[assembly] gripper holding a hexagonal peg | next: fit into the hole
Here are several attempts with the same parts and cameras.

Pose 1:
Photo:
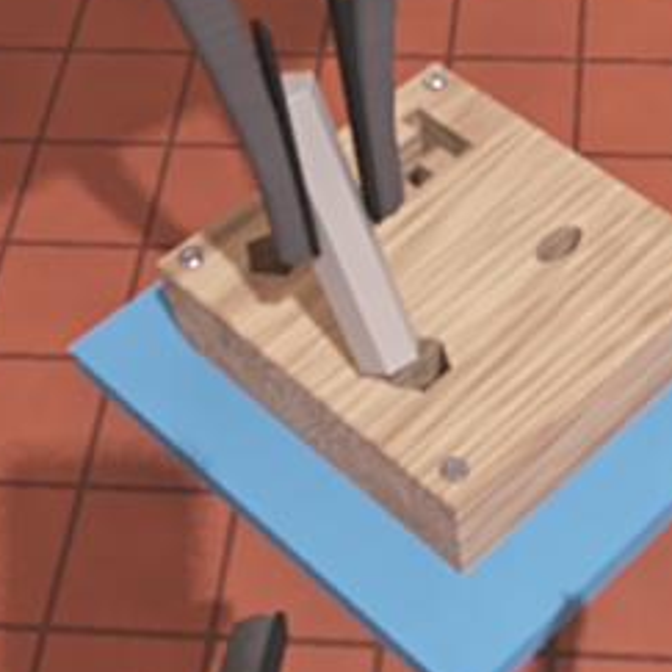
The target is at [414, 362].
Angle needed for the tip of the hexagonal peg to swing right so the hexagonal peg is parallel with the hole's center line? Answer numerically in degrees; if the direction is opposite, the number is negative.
-12
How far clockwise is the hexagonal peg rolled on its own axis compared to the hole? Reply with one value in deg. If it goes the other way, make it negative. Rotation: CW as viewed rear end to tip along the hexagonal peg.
12
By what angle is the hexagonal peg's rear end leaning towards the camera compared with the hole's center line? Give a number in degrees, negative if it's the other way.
-18
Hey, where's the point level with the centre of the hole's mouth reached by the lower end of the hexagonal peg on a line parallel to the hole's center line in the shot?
[392, 368]

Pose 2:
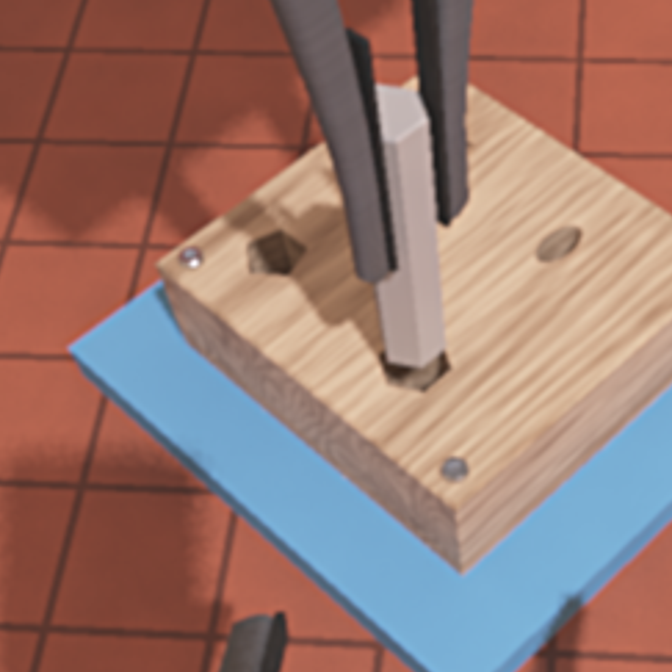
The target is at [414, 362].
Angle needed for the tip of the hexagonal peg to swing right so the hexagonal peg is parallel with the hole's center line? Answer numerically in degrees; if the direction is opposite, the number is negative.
0
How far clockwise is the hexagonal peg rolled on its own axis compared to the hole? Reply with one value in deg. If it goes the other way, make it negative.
0
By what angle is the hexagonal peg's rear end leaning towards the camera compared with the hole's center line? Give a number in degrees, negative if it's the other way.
0
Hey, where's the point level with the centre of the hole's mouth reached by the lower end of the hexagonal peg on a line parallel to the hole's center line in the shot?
[415, 361]

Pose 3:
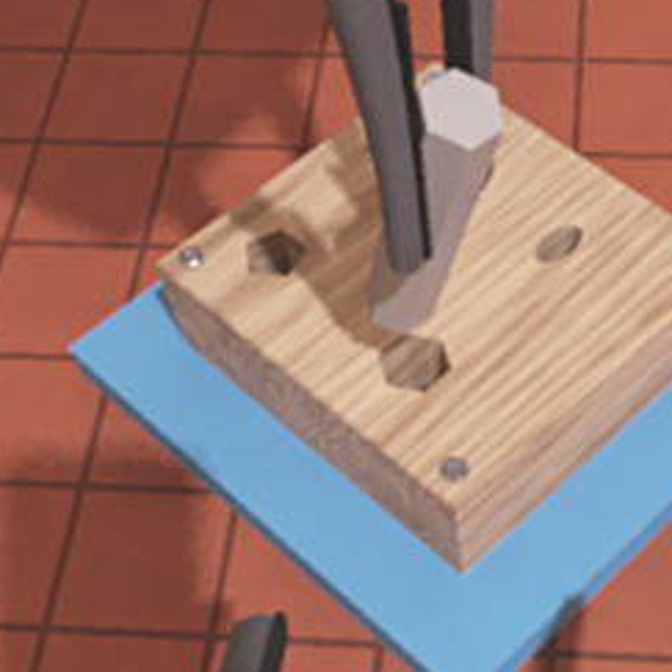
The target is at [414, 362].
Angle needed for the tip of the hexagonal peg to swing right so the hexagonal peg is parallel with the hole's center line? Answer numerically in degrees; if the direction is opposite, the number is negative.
14
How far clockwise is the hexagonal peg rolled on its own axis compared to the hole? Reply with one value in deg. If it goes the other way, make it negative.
4
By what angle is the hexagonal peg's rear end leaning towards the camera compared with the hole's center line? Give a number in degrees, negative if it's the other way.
13
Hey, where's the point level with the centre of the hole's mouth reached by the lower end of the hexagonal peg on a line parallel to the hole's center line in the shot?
[407, 368]

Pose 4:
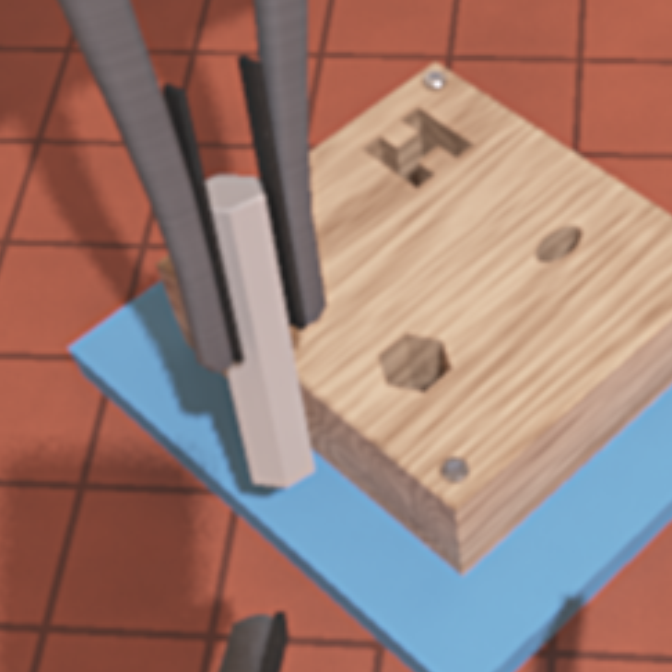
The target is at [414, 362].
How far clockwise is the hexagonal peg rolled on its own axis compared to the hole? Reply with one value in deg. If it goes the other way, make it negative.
0
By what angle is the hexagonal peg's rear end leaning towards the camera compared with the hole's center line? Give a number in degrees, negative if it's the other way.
-18
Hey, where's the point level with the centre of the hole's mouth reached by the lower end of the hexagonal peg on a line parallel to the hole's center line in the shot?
[284, 474]
